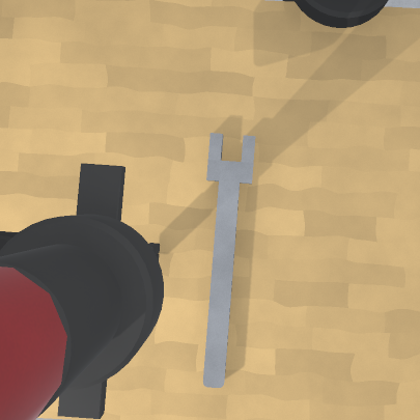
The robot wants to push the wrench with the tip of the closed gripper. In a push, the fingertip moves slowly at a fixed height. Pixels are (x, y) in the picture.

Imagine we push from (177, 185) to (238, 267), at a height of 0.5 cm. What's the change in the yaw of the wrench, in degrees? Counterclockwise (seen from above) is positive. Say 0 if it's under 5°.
0
